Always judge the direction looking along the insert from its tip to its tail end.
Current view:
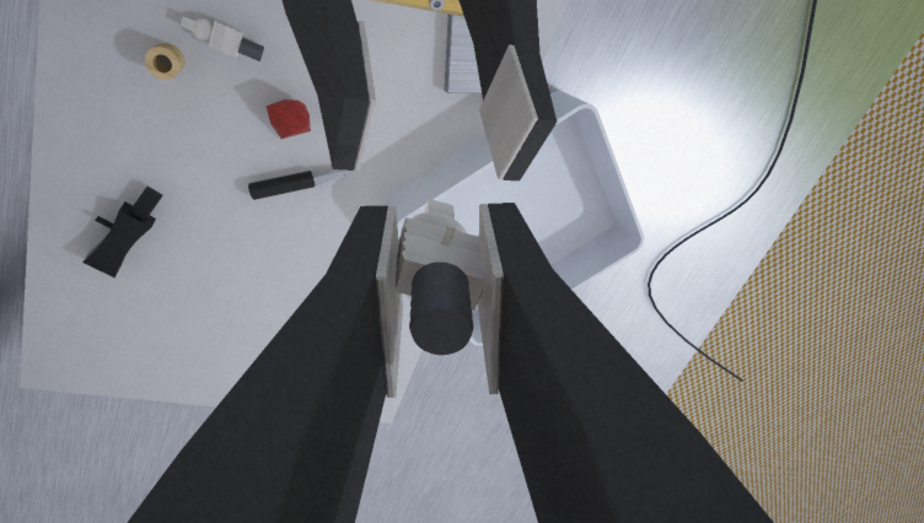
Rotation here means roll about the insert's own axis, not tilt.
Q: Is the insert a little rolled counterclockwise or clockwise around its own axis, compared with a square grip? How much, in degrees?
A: counterclockwise, 18°
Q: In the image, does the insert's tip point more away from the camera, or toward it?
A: away
